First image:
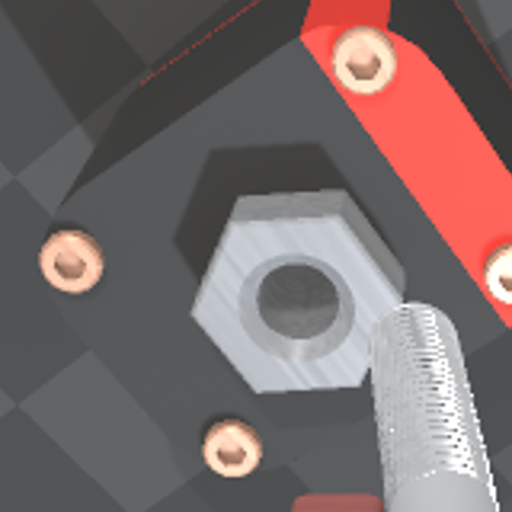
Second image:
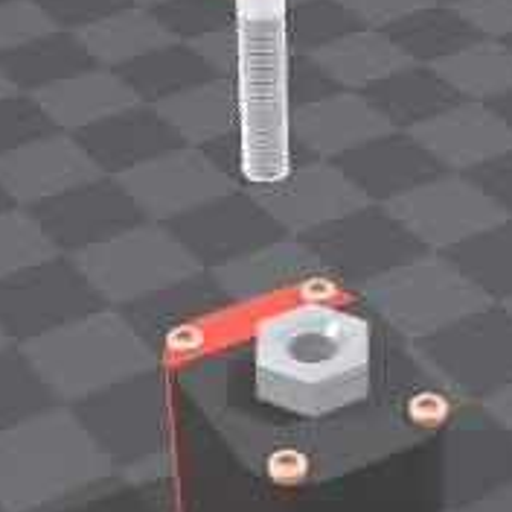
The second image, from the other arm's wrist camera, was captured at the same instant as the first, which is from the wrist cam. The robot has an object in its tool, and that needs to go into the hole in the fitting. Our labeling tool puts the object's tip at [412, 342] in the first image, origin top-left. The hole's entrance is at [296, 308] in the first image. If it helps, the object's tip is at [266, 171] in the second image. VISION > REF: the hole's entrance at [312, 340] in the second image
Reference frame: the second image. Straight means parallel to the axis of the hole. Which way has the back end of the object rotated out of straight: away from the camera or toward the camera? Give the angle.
Away from the camera, 6°

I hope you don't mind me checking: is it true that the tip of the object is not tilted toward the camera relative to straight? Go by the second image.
No

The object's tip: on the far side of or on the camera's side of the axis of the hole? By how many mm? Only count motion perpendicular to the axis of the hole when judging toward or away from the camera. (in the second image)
Far side, 13 mm

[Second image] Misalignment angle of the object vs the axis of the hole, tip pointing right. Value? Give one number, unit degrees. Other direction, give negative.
-1

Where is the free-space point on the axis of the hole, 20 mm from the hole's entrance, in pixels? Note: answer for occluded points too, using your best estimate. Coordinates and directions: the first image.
[277, 397]

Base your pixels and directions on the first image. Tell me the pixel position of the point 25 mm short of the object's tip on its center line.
[438, 488]

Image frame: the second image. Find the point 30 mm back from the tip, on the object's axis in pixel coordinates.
[260, 4]

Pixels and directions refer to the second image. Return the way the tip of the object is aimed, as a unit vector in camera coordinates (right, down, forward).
[0.00, 0.85, 0.52]

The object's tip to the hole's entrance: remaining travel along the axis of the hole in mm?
26 mm

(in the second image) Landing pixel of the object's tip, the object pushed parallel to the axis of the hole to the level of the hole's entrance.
[271, 294]

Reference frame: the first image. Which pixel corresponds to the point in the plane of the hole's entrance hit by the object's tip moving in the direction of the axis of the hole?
[418, 233]

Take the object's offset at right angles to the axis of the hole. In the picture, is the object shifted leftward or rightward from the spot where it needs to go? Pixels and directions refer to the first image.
It's shifted rightward.

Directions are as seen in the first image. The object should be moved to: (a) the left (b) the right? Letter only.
a
